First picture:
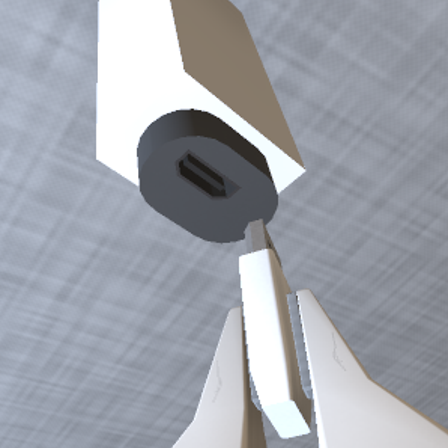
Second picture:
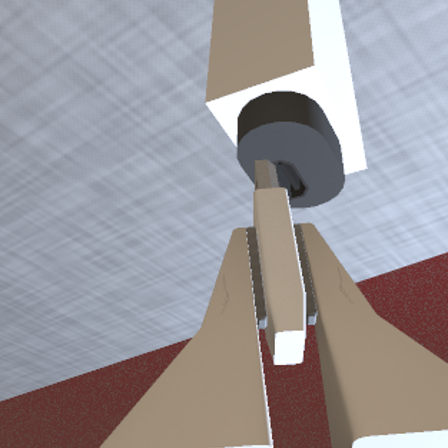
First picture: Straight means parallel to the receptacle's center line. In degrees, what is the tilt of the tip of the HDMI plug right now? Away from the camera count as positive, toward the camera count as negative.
-3.1°

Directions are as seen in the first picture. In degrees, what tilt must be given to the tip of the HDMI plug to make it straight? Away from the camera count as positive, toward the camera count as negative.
+3.1°

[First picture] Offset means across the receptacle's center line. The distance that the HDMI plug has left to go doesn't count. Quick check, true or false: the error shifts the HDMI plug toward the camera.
False

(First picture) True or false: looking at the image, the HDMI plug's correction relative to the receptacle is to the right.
False

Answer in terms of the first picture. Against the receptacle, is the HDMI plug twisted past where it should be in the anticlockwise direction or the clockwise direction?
clockwise

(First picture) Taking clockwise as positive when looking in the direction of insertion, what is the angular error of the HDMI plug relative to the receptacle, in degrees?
24.7°

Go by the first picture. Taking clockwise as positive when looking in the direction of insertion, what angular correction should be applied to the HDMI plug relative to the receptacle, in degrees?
-24.7°

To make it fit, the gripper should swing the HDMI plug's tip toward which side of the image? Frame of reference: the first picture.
Left

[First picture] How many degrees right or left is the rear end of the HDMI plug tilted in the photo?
5.3° left.
